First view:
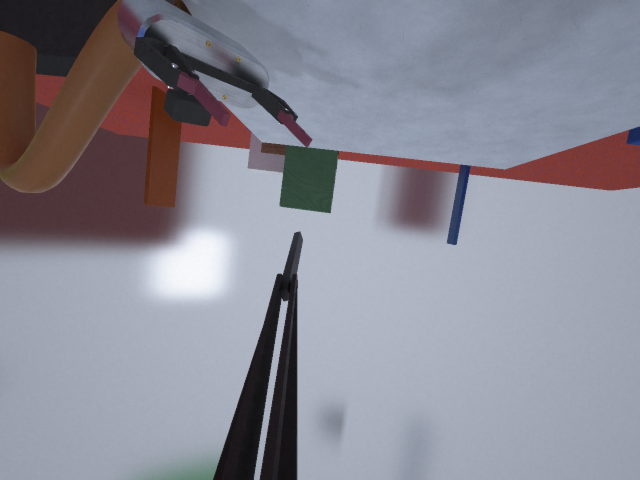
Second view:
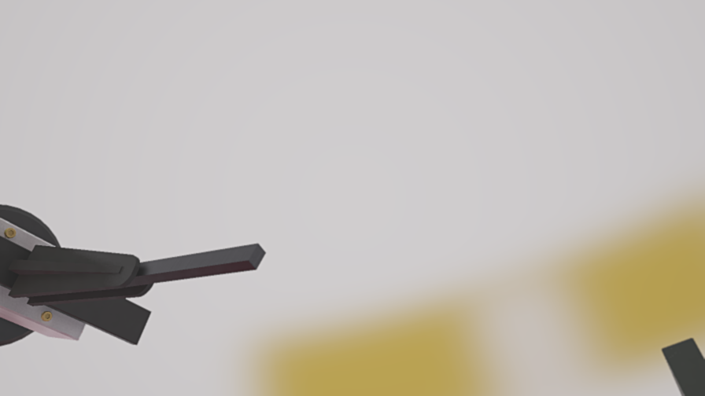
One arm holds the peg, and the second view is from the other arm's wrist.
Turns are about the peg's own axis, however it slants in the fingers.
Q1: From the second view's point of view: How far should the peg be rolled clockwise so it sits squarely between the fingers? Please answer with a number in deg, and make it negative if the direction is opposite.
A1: -16
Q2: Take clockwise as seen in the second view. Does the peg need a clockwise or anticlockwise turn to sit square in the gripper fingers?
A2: Anticlockwise
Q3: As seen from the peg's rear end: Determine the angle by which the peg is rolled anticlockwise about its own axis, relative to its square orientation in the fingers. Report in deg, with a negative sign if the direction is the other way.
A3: 16
